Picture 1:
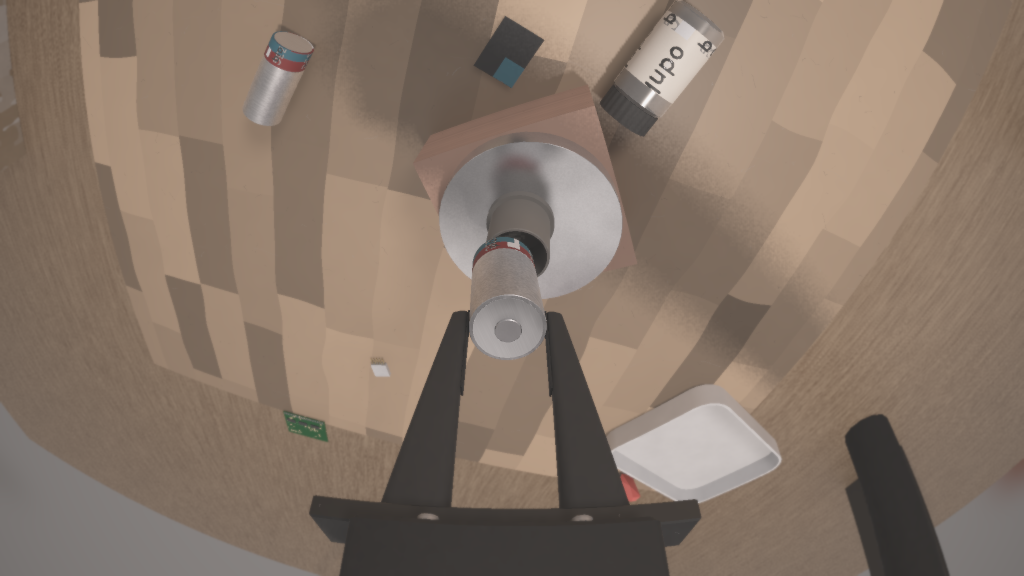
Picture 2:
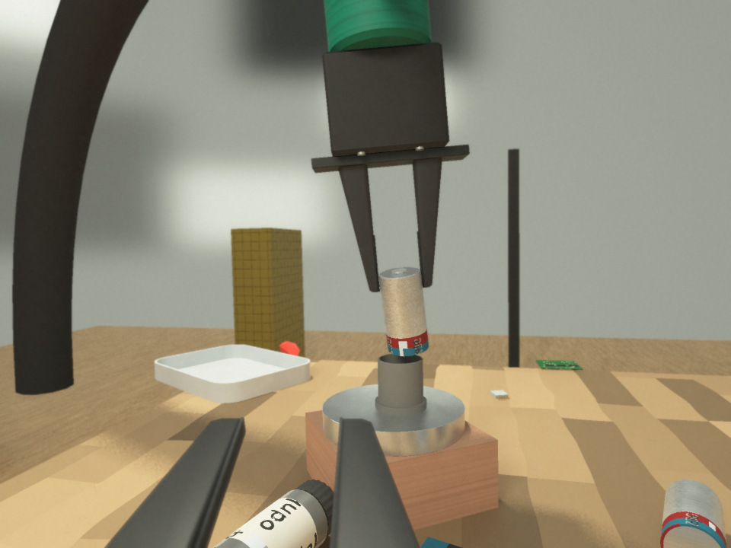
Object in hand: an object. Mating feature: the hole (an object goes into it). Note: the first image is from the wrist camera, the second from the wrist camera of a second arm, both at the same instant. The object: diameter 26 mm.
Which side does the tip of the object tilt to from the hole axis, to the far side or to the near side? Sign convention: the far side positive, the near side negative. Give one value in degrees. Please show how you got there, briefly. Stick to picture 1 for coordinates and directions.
Tip at [503, 265]
50 mm back along its center line: [508, 329]
If it were straight, that would be at [490, 350]
The difference has a component of 20.4 px to the near side
At about 2.09 px/mm, that's 20.4 / 2.09 = 9.8 mm
Its rear end leans asin(9.8 / 50) = 11° that way, so its tip points to the far side
Final answer: 11

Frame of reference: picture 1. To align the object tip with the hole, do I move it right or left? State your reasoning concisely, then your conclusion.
Tip at [503, 265], hole at [516, 257]
Gap along the axis ≈ 6.6 mm
Pushed straight in, it lands at [504, 256]
Its miss has a component of 12.3 px left
Scale that way ≈ 2.3 px/mm
Offset = 12.3 / 2.3 = 5.3 mm
Final answer: right

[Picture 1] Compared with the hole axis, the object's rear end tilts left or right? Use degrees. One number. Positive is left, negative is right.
-6
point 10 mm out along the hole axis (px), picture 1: [515, 270]
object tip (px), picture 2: [408, 347]
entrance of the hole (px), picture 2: [400, 358]
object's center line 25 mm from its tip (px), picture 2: [403, 310]
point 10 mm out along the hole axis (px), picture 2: [399, 342]
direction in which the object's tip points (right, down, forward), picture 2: [0.13, 0.96, 0.24]
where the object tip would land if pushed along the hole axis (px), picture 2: [408, 358]
